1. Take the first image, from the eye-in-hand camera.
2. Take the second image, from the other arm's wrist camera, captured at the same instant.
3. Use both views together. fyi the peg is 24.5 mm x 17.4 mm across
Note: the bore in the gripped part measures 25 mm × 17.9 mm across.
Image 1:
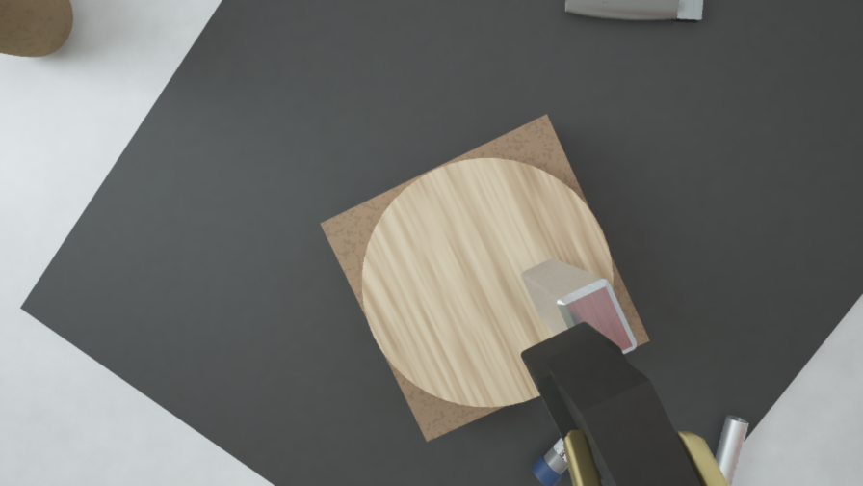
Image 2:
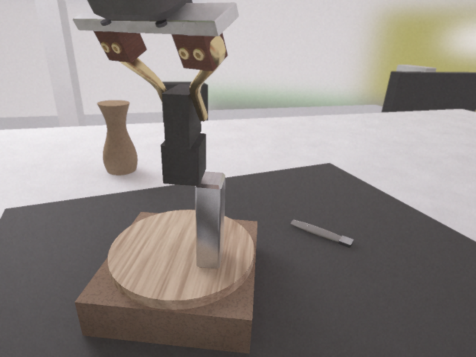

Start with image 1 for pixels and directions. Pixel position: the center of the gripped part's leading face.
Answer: (573, 379)
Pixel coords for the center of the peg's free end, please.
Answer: (599, 325)
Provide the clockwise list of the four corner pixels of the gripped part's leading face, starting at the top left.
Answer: (518, 352), (586, 319), (628, 406), (561, 438)
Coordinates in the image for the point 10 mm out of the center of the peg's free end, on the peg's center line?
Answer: (611, 334)
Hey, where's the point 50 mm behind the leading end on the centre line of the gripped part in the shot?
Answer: (649, 474)
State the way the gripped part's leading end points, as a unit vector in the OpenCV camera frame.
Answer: [0.02, -0.07, 1.00]
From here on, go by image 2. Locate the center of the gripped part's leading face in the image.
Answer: (185, 175)
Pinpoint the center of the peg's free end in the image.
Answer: (210, 177)
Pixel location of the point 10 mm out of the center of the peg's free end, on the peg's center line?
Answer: (211, 164)
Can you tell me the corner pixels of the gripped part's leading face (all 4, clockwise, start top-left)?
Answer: (174, 165), (206, 167), (199, 186), (162, 184)
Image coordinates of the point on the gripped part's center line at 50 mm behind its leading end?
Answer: (183, 95)
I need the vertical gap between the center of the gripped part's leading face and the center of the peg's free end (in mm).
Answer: 5.0 mm
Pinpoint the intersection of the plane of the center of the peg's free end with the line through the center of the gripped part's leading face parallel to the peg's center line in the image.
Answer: (186, 182)
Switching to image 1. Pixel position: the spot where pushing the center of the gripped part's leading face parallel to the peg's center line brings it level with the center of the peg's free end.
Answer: (569, 373)
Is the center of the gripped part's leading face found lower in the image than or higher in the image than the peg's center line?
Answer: Lower
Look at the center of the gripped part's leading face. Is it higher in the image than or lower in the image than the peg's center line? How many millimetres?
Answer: Lower, 15.2 mm
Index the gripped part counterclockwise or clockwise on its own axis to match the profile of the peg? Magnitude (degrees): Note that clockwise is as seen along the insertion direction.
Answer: Clockwise, 1.2 deg
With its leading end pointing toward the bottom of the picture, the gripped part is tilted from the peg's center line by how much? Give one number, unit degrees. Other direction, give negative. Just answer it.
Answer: 0.0
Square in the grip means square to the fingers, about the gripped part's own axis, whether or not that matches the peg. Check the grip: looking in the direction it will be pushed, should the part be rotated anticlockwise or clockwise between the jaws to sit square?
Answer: It should be rotated clockwise between the jaws.
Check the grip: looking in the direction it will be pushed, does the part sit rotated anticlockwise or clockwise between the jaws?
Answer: It sits rotated anticlockwise between the jaws.
